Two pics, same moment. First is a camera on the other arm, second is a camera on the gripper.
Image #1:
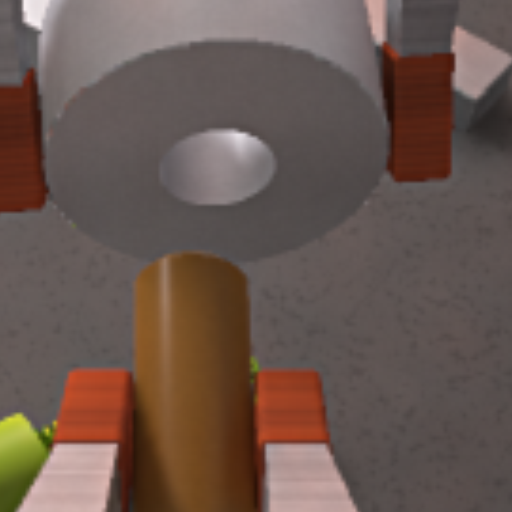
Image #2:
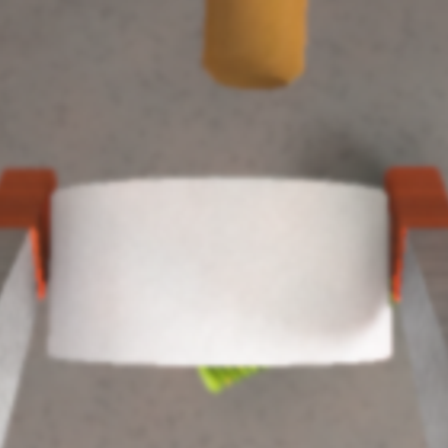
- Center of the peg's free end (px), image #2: [251, 82]
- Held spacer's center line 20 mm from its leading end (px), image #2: [219, 340]
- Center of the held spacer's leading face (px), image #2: [219, 196]
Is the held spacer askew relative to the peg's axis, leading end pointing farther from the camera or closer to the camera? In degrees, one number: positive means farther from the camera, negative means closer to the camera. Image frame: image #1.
0
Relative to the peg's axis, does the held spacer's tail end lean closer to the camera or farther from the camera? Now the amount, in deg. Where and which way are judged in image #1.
0°
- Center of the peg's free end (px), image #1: [191, 274]
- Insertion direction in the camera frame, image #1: [0.03, 0.90, -0.43]
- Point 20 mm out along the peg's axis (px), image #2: [244, 222]
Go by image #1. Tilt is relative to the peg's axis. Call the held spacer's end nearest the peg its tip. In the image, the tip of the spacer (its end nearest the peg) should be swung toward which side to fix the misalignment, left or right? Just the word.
left
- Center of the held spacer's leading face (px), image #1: [217, 169]
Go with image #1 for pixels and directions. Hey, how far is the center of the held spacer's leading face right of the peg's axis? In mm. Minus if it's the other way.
+3.7
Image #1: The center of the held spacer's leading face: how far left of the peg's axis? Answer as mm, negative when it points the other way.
-3.7
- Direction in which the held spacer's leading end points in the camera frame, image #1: [0.08, 0.90, -0.43]
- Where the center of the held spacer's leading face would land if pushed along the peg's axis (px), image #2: [225, 81]
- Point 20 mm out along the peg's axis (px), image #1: [189, 150]
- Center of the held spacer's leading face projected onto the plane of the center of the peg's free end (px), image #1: [220, 273]
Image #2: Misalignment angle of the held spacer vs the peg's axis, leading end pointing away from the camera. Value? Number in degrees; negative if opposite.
0
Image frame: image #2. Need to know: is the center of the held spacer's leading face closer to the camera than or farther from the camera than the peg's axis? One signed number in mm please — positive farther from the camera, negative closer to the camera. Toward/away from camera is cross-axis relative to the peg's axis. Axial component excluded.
+0.2
